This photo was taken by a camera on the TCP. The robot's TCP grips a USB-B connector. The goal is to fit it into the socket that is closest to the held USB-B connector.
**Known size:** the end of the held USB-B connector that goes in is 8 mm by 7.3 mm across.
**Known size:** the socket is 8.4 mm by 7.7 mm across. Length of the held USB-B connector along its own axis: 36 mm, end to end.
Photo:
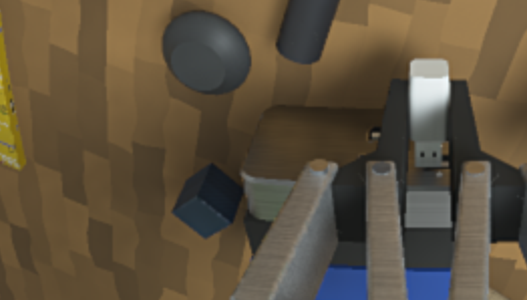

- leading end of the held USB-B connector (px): (428, 160)
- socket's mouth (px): (439, 161)
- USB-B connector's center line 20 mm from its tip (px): (428, 111)
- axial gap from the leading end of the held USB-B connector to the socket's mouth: 1.6 mm
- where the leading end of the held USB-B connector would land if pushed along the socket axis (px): (428, 164)
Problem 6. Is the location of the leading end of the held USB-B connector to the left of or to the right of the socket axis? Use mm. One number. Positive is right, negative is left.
-3.5
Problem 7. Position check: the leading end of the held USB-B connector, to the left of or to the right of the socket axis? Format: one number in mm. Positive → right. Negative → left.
-3.5
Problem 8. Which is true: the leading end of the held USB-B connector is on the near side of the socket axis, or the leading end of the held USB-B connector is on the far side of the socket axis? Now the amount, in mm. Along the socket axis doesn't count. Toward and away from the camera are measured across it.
1.2 mm to the near side
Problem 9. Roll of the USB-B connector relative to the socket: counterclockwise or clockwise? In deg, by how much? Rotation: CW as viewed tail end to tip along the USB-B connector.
Hard to tell from this view: probably between 17 deg clockwise and 13 deg counterclockwise. I'd look again from closer, or from another side.
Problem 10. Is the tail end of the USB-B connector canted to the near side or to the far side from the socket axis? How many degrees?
0 deg
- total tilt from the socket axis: 0 deg
